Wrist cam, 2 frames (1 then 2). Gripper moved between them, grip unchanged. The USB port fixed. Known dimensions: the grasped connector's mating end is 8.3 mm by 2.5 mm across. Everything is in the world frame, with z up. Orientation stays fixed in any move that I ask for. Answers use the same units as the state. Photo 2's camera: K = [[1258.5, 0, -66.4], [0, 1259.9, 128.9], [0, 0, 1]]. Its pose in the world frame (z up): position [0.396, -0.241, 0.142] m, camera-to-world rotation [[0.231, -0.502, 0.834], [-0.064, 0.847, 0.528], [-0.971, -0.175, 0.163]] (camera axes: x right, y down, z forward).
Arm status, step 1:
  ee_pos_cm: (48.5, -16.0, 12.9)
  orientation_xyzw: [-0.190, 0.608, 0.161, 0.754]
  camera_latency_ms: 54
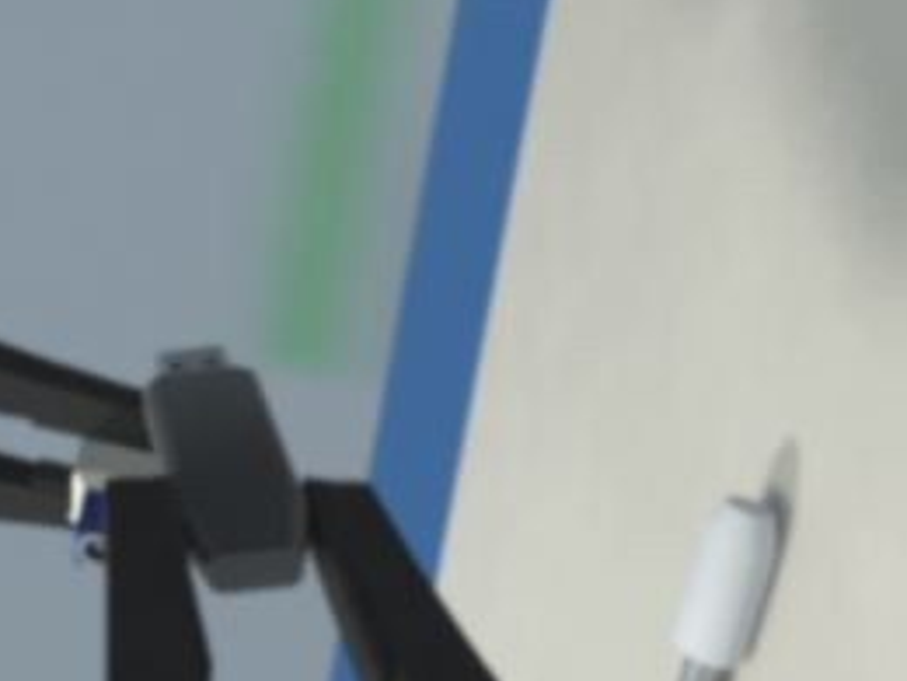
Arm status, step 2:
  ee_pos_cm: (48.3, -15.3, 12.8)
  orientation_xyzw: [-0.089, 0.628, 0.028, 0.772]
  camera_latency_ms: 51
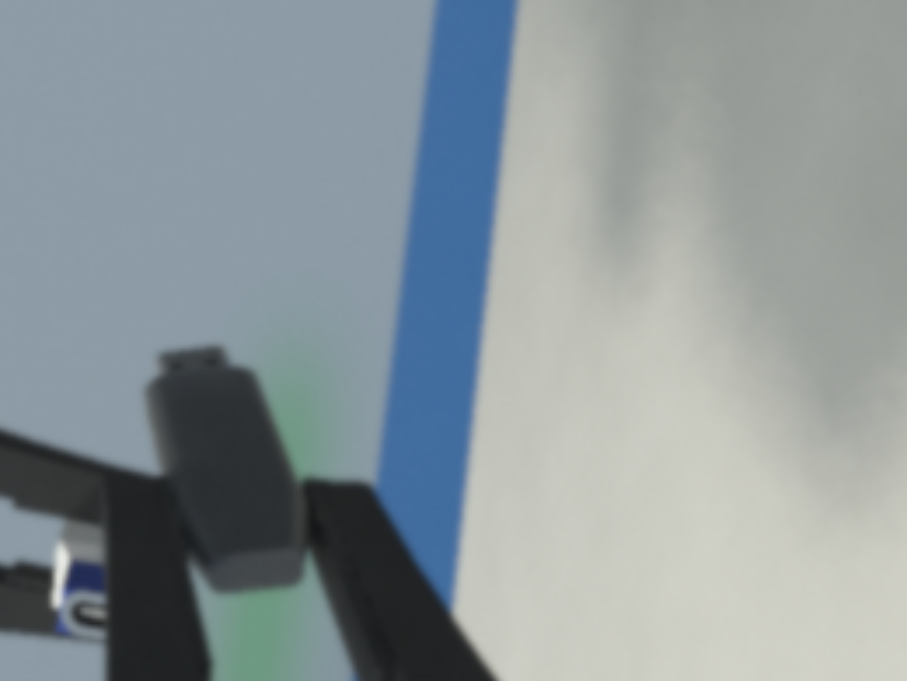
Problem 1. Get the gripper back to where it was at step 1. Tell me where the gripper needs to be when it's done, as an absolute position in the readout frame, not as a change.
(48.5, -16.0, 12.9)
